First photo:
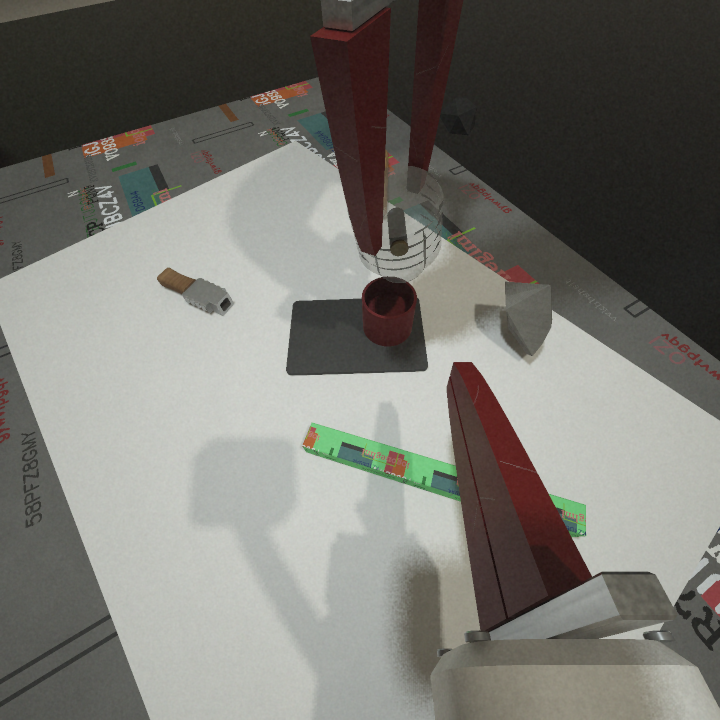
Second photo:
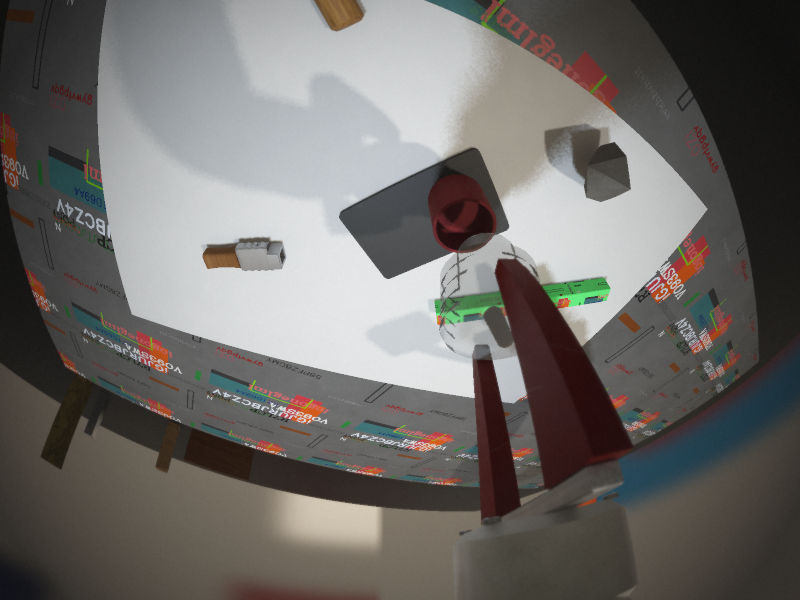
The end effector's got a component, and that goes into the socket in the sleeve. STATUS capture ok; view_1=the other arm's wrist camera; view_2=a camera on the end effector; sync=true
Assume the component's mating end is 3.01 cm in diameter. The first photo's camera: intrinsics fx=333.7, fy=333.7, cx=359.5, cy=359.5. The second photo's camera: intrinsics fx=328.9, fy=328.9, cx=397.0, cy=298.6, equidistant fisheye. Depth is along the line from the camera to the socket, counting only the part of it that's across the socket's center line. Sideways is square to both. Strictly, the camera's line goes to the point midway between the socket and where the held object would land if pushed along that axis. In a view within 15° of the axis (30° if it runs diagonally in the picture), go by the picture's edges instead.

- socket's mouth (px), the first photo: [389, 296]
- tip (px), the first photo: [401, 264]
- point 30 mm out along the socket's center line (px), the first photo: [391, 264]
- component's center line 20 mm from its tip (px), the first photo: [398, 240]
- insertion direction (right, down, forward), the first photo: [0.03, 0.50, 0.87]
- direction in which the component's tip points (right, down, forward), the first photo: [0.18, 0.42, 0.89]
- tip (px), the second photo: [485, 253]
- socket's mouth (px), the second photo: [465, 227]
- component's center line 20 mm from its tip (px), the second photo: [489, 283]
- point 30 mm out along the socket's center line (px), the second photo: [475, 258]
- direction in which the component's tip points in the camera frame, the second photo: [0.09, -0.79, 0.61]
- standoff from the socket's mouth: 29.7 mm
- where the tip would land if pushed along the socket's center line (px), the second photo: [474, 223]
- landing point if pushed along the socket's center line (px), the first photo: [398, 296]

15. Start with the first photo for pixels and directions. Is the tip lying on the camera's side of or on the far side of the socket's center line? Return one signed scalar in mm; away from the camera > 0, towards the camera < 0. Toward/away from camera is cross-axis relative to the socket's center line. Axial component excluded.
+0.7

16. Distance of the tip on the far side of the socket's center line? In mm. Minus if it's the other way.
+0.7

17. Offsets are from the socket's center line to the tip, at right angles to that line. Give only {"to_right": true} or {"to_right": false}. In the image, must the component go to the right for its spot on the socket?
{"to_right": false}

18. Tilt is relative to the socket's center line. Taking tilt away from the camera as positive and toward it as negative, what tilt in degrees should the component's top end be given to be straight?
+5°

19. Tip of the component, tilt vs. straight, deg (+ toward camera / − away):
-5°
